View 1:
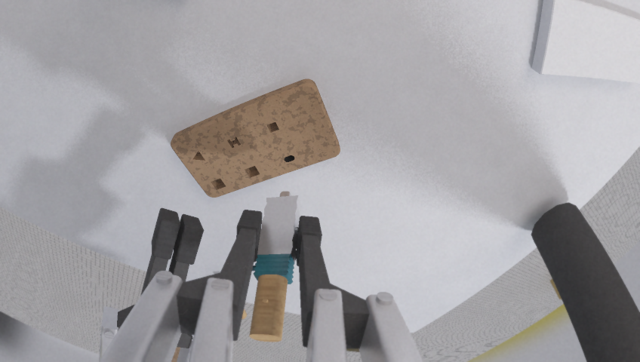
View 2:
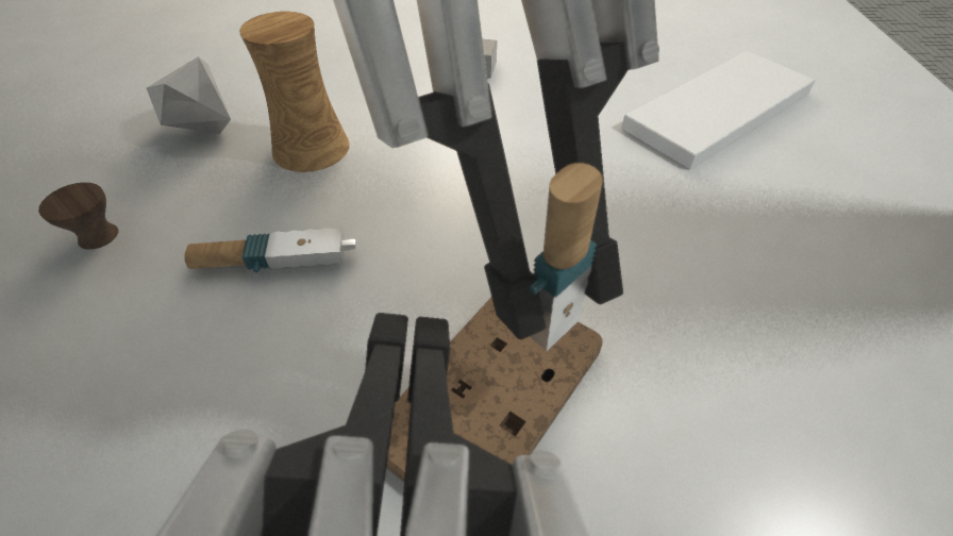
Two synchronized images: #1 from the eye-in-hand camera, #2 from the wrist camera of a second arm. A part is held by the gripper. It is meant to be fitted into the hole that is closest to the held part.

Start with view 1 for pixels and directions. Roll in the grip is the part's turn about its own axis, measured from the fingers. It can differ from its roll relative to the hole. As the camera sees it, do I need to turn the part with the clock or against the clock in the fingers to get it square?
with

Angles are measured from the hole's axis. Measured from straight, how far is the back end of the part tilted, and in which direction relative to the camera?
5°, away from the camera

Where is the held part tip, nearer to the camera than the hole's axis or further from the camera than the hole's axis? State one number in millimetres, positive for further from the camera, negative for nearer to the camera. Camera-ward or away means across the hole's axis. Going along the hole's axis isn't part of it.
0

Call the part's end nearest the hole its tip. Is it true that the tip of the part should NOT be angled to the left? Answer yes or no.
no

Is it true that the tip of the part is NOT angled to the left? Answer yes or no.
yes

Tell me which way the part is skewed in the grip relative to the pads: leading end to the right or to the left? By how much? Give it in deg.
Right, 2 degrees

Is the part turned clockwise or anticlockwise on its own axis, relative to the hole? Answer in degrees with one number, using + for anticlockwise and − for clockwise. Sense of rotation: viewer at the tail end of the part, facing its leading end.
-10

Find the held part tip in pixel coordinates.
x=285, y=193

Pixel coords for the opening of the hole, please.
x=289, y=158

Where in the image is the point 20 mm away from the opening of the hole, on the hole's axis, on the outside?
x=289, y=183

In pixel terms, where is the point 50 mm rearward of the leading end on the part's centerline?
x=271, y=290

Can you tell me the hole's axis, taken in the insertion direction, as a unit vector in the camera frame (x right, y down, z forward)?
[-0.08, -0.65, 0.75]

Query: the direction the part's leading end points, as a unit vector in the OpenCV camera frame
[0.04, -0.71, 0.70]

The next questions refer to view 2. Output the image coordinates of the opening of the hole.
x=548, y=375

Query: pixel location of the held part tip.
x=552, y=335

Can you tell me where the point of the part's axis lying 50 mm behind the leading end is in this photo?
x=567, y=239

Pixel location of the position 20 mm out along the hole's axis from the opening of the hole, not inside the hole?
x=554, y=343

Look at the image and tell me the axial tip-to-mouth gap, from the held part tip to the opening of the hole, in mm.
27 mm

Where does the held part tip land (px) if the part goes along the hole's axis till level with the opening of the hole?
x=544, y=378

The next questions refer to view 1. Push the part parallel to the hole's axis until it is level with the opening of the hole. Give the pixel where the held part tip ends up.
x=285, y=159

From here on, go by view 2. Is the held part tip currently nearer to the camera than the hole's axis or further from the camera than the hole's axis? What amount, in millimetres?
Nearer, 2 mm
